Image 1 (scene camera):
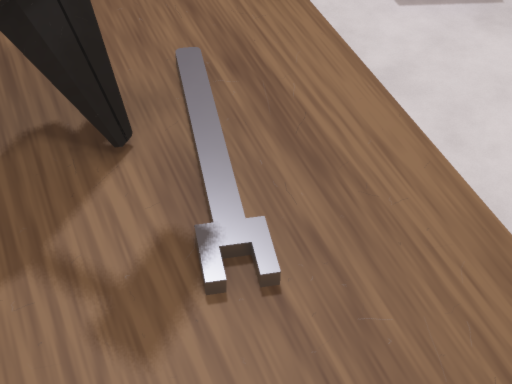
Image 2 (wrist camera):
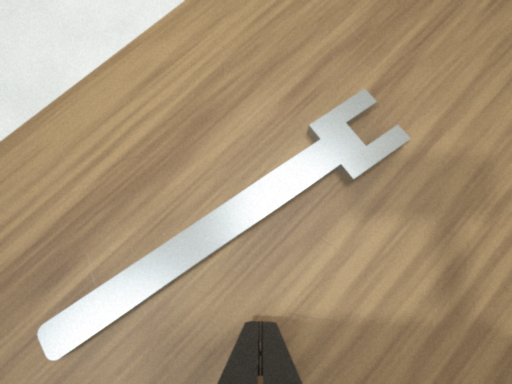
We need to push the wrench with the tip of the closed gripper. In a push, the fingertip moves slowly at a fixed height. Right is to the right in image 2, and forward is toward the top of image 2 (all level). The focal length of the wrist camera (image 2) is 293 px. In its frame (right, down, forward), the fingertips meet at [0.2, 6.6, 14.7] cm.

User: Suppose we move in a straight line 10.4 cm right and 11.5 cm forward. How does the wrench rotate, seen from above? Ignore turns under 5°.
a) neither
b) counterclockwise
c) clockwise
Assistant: a
